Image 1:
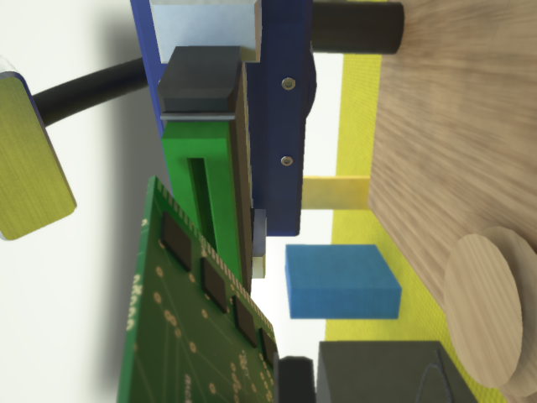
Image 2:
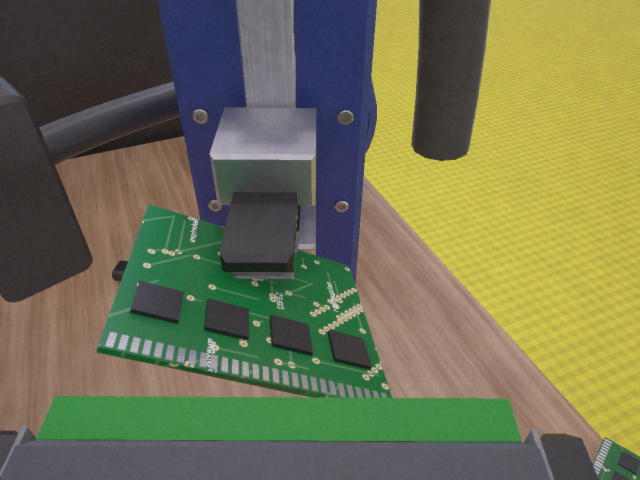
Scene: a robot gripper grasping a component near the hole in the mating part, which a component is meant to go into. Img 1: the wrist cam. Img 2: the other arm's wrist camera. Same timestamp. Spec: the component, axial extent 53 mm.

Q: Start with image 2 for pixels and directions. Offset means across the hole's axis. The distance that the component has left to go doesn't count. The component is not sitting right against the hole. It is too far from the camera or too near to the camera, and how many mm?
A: Too far from the camera, by 4.6 mm.
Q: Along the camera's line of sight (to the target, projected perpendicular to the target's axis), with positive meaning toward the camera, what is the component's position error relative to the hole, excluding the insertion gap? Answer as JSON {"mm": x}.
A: {"mm": -4.6}
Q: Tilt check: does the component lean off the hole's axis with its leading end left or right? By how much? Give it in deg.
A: 7° right
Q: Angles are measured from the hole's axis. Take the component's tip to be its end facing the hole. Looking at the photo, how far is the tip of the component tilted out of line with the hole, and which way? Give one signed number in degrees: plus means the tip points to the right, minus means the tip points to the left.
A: 7°
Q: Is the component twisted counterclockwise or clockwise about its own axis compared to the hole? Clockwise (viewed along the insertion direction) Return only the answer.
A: counterclockwise
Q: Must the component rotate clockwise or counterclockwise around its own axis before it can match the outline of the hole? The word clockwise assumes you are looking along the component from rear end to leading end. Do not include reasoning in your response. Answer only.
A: clockwise
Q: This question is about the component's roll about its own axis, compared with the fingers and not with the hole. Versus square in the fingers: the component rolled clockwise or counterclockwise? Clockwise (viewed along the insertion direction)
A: counterclockwise
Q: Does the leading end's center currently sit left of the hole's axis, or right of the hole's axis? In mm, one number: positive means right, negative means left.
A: -4.6
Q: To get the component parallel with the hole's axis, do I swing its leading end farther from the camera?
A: yes
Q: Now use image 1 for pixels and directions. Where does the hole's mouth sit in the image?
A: (210, 247)
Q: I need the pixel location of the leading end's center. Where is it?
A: (220, 262)
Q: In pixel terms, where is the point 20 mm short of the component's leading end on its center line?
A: (226, 326)
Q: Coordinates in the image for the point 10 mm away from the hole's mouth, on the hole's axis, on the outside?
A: (205, 276)
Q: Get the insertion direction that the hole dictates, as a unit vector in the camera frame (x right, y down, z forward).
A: [0.01, -0.67, 0.75]
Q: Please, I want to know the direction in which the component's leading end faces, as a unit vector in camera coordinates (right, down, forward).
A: [-0.16, -0.55, 0.82]
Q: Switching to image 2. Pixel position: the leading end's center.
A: (260, 384)
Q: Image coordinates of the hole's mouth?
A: (284, 420)
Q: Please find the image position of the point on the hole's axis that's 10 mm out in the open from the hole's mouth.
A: (287, 368)
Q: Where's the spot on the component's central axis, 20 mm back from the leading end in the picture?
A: (257, 315)
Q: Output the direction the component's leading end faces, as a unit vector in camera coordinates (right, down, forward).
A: [0.13, 0.51, -0.85]
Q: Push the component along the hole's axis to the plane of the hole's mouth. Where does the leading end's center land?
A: (255, 433)
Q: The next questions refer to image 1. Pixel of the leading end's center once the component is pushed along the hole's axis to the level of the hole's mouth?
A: (223, 234)
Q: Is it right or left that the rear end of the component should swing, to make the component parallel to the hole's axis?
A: left
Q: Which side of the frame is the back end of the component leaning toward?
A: Right
